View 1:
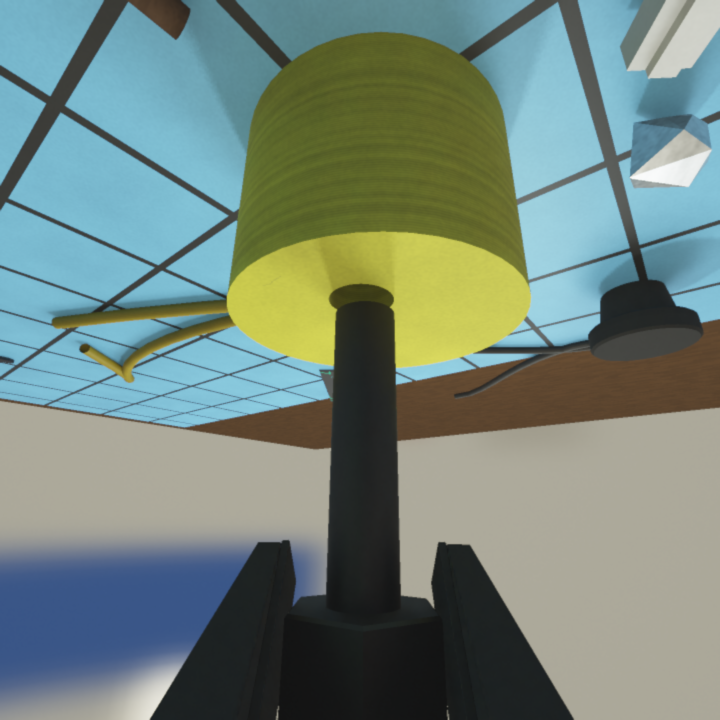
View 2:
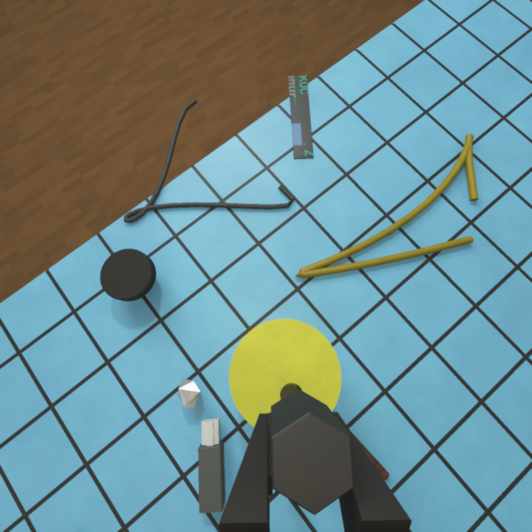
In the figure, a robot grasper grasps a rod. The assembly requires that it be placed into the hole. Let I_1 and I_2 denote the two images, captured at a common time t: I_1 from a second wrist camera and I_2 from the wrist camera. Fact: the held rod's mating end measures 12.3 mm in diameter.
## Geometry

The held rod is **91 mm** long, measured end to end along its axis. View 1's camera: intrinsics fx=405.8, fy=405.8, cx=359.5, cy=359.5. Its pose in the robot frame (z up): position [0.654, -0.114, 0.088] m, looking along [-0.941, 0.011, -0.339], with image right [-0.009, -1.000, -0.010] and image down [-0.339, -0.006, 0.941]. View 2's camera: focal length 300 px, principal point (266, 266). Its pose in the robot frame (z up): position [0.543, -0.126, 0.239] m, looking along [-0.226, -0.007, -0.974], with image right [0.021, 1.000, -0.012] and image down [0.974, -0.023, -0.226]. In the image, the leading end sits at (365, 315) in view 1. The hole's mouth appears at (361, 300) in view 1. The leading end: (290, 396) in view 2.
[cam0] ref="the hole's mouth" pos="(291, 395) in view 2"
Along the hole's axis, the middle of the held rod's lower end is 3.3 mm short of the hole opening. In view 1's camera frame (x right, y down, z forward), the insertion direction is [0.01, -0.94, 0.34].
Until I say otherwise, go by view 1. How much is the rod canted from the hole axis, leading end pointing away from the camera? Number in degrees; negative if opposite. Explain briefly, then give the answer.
If it were straight, the rod would be seen about 64° from end-on
It's seen about 63° from end-on
Its rear end leans 64 - 63 = 1° nearer to the camera, so its leading end points further from the camera
Final answer: 1
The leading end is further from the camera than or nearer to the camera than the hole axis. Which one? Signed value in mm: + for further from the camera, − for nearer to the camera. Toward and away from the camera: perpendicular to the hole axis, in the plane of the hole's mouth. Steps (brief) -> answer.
Leading end at (365, 315), hole at (361, 300)
Gap along the axis ≈ 3.3 mm
Pushed straight in, it lands at (365, 301)
Its miss has a component of 0.4 px further from the camera
Scale that way ≈ 2.26 px/mm
Offset = 0.4 / 2.26 = 0.2 mm
Final answer: 0.2
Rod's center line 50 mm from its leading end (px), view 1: (363, 587)
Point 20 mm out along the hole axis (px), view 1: (360, 392)
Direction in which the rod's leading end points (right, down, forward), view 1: [0.01, -0.94, 0.35]
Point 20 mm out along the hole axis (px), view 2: (294, 402)
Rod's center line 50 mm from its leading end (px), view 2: (298, 420)
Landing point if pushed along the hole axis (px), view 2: (290, 394)
